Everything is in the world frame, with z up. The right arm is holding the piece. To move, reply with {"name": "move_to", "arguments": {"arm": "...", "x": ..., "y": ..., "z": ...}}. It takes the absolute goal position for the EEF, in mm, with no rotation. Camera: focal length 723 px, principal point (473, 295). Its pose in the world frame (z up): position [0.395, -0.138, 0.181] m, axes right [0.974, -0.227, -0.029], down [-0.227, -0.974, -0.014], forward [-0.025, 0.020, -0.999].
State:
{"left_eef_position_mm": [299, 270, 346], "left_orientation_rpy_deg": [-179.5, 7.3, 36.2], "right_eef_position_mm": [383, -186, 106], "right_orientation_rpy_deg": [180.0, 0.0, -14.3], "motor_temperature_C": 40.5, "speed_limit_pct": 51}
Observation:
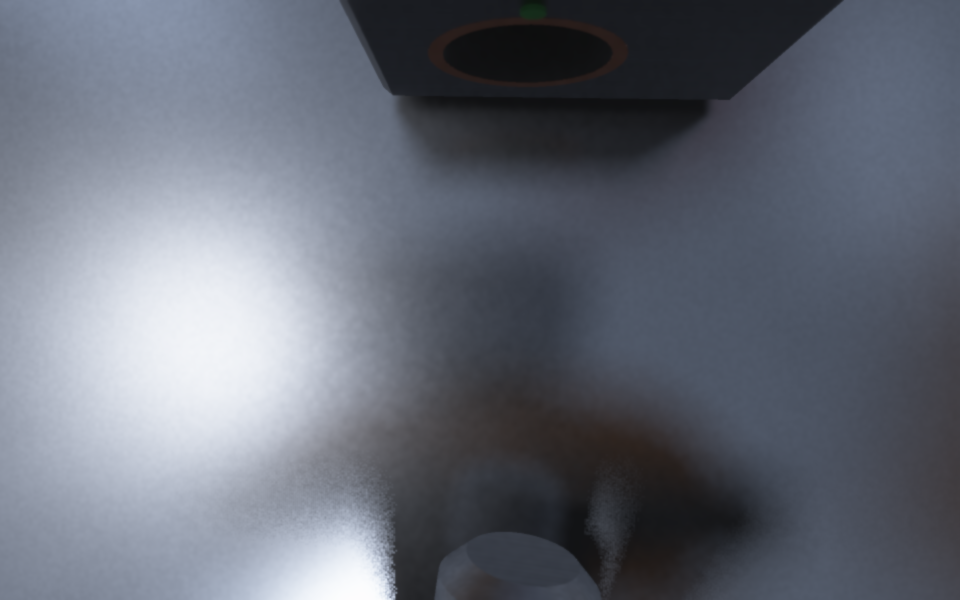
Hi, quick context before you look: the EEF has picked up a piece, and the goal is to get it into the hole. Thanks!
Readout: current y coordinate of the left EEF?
270
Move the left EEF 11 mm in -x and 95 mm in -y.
{"name": "move_to", "arguments": {"arm": "left", "x": 288, "y": 175, "z": 346}}
